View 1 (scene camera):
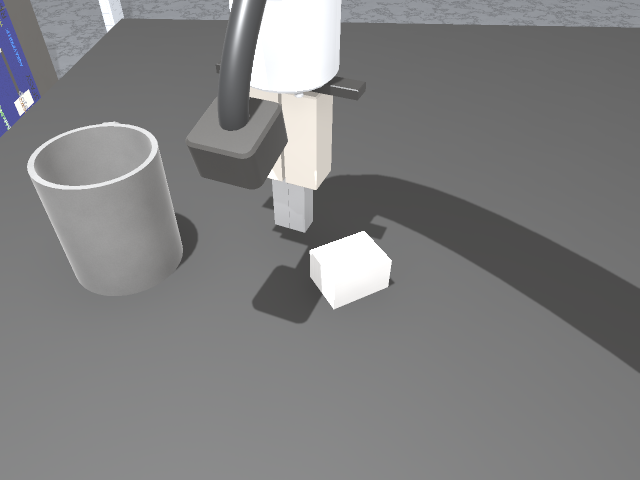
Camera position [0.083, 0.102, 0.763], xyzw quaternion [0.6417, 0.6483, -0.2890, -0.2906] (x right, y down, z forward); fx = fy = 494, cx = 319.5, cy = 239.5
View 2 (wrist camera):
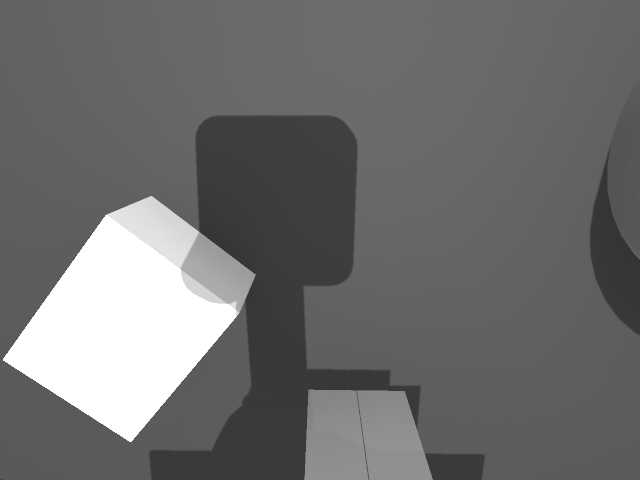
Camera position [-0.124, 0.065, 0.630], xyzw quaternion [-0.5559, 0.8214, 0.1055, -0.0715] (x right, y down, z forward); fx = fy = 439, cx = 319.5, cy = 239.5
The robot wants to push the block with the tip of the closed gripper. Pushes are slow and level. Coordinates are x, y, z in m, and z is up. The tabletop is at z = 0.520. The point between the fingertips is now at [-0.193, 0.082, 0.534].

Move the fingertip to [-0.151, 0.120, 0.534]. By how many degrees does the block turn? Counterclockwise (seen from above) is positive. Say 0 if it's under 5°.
0

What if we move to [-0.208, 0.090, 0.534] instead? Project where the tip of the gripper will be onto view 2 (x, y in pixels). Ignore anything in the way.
[349, 468]

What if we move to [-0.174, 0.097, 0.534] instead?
[272, 370]

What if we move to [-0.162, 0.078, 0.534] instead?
[328, 299]

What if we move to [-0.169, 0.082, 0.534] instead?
[320, 332]
